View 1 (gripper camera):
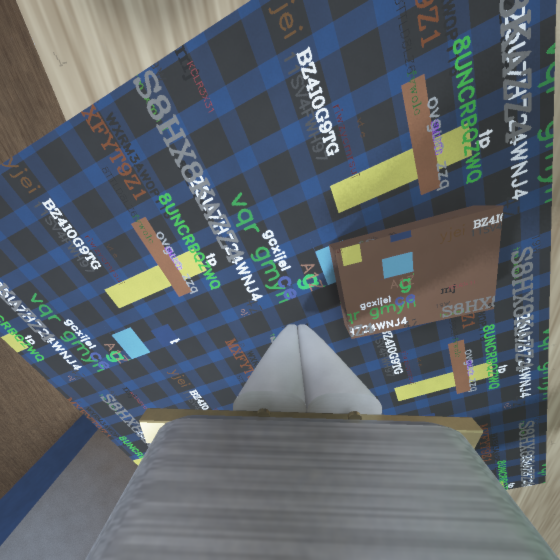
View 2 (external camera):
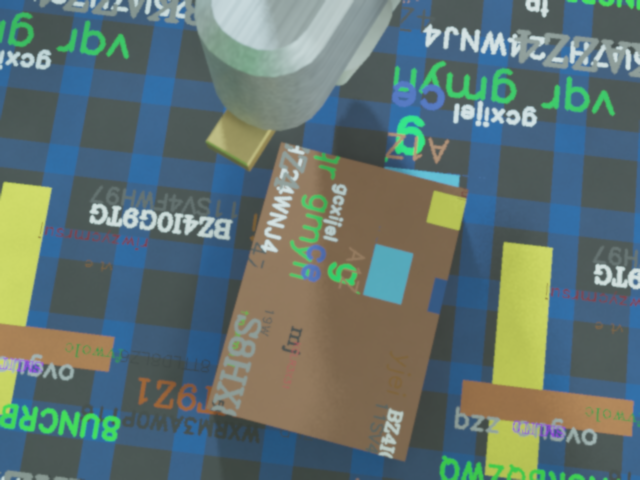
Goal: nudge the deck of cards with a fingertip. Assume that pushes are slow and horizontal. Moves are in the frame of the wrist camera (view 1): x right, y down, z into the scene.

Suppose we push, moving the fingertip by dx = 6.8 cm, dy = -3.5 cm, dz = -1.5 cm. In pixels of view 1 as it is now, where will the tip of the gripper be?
(401, 281)

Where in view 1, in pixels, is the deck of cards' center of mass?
(409, 275)

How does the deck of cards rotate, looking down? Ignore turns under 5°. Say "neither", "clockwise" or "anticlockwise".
neither
